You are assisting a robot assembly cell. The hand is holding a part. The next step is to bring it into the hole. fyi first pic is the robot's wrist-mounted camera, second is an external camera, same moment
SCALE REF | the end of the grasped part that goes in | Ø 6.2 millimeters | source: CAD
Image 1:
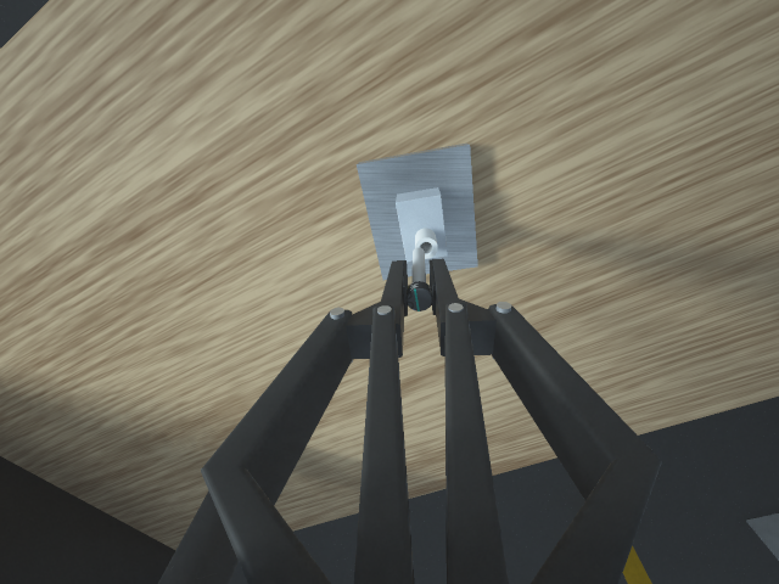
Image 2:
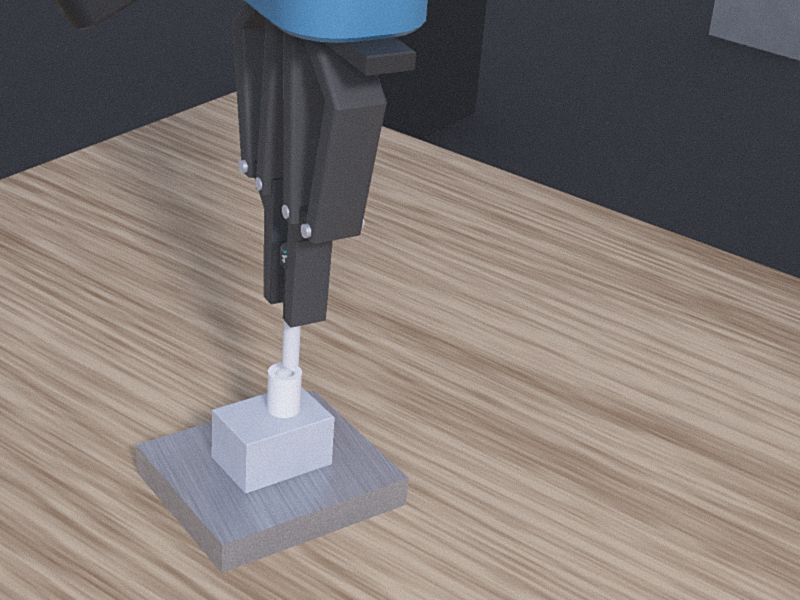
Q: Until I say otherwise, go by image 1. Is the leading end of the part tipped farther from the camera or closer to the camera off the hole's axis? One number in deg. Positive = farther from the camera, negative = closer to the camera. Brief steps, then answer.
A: If it were straight, the part would be seen about 23° from end-on
It's seen about 23° from end-on
Its rear end leans 23 - 23 = 0°
=> 0
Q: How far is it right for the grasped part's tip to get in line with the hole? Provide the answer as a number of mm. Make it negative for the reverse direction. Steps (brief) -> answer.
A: Leading end at (418, 252), hole at (426, 248)
Gap along the axis ≈ 6.2 mm
Pushed straight in, it lands at (418, 248)
Its miss has a component of 8.1 px left
Scale that way ≈ 1.83 px/mm
Offset = 8.1 / 1.83 = 4.4 mm
=> 4.4
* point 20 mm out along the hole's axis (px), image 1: (428, 263)
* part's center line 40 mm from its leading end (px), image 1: (419, 290)
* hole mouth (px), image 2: (285, 371)
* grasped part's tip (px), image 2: (290, 363)
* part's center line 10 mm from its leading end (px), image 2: (291, 340)
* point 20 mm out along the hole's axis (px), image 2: (286, 324)
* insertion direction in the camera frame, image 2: [-0.07, 0.87, 0.49]
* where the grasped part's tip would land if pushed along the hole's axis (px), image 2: (289, 377)
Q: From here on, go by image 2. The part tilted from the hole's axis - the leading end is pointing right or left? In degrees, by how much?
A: 0°
